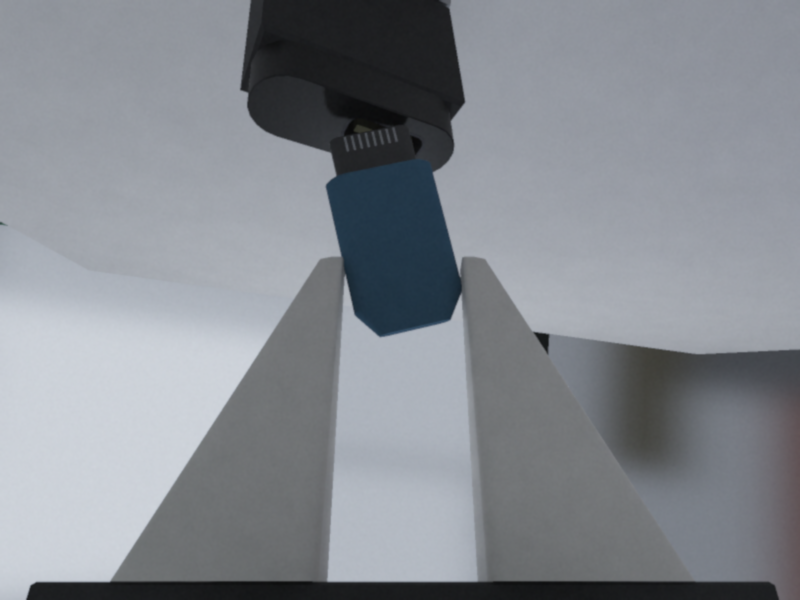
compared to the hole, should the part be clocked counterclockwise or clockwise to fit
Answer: clockwise
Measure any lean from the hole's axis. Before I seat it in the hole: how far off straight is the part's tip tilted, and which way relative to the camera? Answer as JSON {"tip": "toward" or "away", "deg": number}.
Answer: {"tip": "toward", "deg": 19}
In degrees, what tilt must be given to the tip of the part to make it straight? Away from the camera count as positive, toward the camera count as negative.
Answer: +19°
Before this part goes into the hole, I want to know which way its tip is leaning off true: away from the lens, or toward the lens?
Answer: Toward the lens
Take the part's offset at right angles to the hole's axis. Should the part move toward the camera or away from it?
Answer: away
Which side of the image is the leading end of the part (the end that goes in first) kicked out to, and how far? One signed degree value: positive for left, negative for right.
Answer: 10°
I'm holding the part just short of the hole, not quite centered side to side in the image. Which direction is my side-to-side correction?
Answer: Rightward.
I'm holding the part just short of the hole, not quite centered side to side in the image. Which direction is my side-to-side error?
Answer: Leftward.
